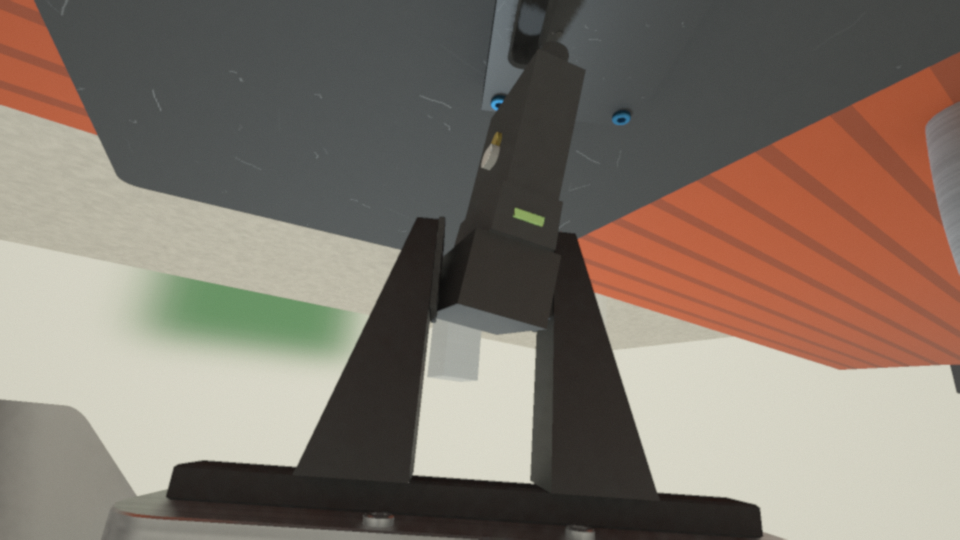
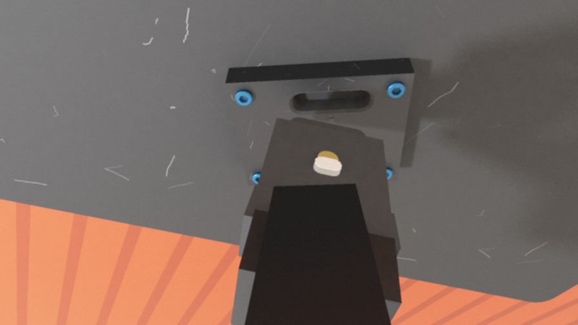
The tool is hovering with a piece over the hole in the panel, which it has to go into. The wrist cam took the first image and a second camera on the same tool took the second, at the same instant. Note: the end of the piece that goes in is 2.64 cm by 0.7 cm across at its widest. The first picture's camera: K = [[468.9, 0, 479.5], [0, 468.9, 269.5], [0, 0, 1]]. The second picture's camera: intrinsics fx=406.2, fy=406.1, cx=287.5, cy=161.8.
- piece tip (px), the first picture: (538, 73)
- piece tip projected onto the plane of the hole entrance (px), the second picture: (325, 109)
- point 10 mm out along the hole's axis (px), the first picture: (529, 60)
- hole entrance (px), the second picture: (331, 102)
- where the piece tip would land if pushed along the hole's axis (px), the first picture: (540, 37)
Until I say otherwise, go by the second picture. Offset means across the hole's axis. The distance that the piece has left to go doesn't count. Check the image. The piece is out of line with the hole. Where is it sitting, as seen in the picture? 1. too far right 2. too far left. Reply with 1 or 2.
2
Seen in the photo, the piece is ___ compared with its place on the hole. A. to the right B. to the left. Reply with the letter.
B
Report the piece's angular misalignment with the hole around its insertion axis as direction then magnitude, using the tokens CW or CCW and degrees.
CW 13.4
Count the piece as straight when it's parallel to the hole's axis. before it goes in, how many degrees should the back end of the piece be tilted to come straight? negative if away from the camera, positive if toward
-8.9°
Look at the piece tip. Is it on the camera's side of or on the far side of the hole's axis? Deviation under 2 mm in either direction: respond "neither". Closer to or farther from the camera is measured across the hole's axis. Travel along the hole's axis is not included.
far side
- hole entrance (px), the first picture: (531, 29)
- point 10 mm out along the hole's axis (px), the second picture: (332, 121)
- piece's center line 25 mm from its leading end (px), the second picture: (322, 180)
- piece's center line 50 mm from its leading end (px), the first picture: (496, 252)
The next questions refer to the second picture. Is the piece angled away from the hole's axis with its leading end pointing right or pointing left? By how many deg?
right, 4.8°
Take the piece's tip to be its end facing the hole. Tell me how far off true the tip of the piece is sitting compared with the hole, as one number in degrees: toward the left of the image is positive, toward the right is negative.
-4.8°
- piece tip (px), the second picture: (326, 131)
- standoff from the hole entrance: 12 mm
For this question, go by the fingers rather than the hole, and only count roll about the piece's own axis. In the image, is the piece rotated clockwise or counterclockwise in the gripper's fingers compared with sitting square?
clockwise
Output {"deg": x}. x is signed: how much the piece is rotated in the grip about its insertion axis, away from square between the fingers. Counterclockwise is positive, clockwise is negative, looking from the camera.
{"deg": -13.0}
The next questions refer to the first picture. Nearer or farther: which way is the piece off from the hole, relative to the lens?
Farther
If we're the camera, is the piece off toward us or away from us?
away from us
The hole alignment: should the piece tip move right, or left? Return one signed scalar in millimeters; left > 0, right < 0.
+2
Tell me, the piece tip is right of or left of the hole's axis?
right
